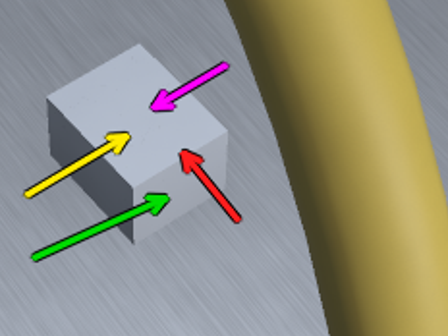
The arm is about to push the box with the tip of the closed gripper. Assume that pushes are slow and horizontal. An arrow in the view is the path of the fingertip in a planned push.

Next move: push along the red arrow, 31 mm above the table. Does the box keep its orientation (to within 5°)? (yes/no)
no
